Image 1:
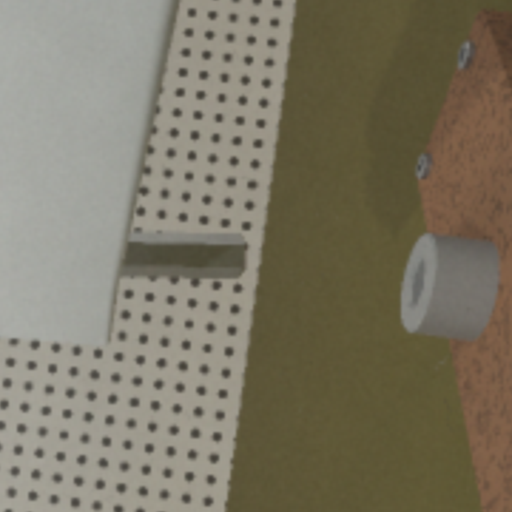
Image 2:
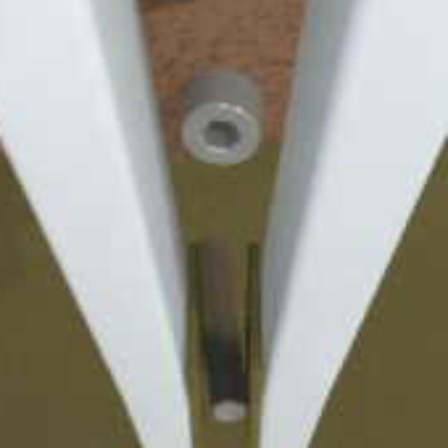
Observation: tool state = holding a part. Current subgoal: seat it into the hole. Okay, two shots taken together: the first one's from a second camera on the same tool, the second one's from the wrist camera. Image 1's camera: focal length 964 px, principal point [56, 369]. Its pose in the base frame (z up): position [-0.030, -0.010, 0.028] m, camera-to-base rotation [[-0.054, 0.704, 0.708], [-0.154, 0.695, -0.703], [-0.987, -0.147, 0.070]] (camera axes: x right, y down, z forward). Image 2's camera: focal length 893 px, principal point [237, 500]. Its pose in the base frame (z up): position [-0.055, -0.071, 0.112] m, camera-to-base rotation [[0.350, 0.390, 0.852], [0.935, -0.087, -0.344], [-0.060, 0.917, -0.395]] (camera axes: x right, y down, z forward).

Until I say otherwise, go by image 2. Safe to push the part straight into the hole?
Not yet. Tilt the part's rear end 9 deg left and 4 deg away from the camera, pivoting on its tip. Turn it 21 deg counterclockwise, as seen from its rear end. Then slide it straight in.
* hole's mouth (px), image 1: [416, 282]
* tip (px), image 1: [241, 256]
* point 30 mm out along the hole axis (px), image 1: [206, 253]
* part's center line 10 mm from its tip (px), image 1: [173, 255]
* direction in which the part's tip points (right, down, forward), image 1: [1.00, 0.02, 0.05]
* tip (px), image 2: [209, 247]
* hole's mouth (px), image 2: [220, 137]
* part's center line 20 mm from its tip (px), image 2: [221, 343]
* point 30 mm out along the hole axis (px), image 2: [208, 273]
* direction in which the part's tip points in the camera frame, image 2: [-0.11, -0.89, 0.44]
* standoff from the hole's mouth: 25 mm
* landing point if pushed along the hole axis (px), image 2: [219, 136]
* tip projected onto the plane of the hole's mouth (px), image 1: [416, 280]
